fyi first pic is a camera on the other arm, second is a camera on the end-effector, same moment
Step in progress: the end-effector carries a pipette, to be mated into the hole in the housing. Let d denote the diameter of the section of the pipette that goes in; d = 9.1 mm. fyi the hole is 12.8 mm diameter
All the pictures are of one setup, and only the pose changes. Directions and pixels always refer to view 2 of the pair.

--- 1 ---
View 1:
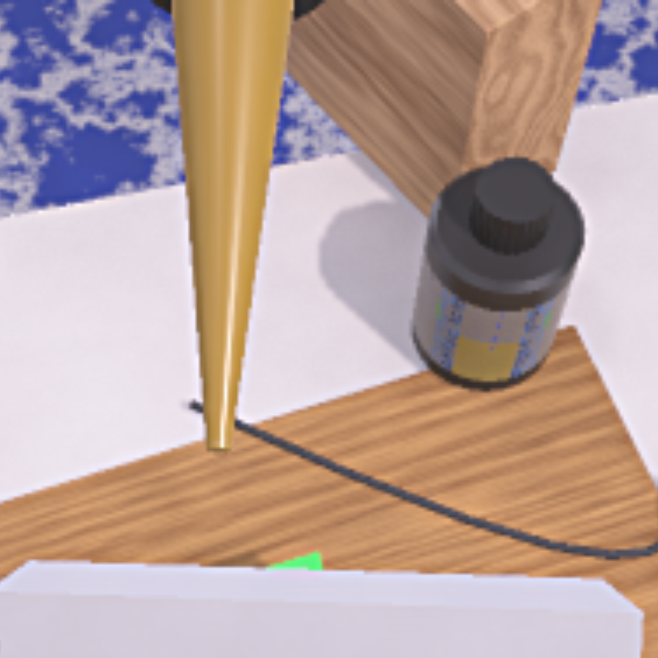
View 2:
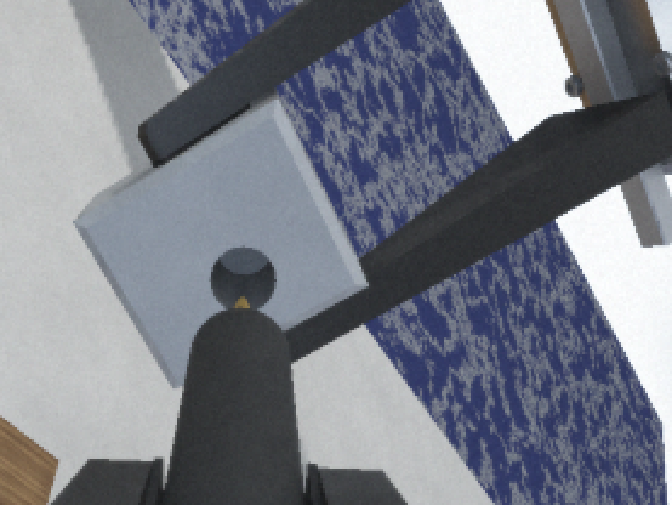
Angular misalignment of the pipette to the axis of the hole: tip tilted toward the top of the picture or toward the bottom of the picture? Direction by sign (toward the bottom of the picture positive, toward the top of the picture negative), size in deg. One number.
0.0
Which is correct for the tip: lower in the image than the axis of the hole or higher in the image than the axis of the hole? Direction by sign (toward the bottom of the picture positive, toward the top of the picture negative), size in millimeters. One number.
1.6
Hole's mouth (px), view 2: x=243, y=280
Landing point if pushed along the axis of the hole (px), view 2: x=242, y=288
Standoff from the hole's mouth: 10.3 mm

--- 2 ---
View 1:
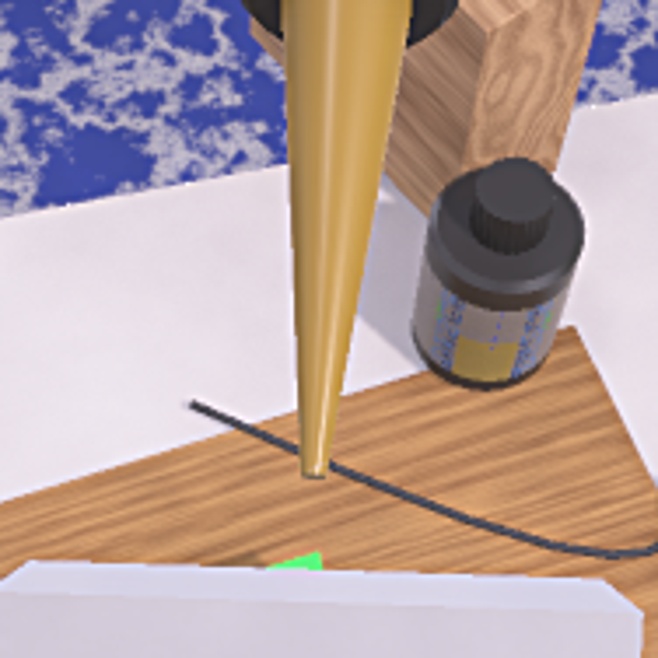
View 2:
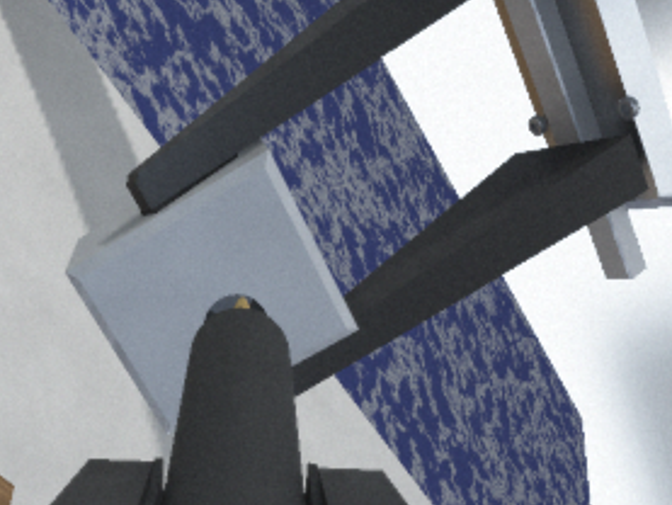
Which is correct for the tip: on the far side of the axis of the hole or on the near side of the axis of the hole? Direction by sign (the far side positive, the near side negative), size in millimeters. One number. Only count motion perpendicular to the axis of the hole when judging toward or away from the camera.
-6.5
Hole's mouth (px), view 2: x=236, y=326
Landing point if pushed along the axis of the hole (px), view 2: x=239, y=291
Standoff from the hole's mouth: 7.9 mm

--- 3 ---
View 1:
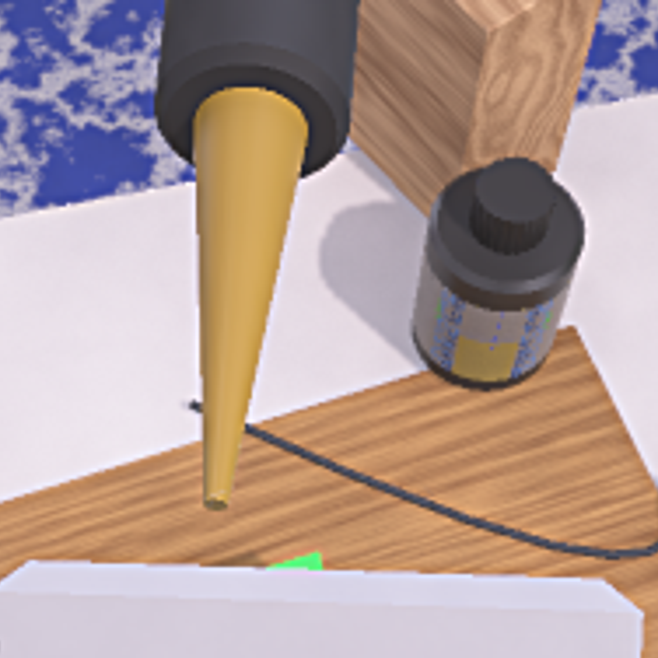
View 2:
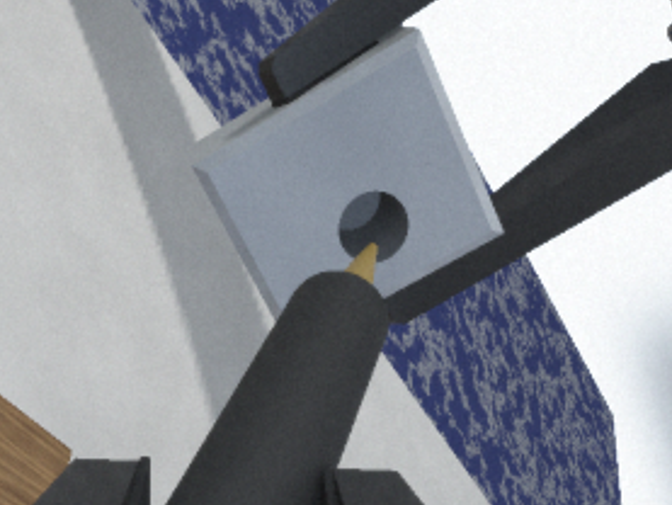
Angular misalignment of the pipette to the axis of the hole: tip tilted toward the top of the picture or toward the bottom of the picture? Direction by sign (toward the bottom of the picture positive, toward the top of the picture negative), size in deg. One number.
-7.2
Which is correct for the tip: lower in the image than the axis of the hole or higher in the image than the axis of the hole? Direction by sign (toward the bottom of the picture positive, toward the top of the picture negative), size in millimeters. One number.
2.3
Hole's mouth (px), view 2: x=373, y=227
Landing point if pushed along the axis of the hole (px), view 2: x=366, y=240
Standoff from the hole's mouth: 6.6 mm
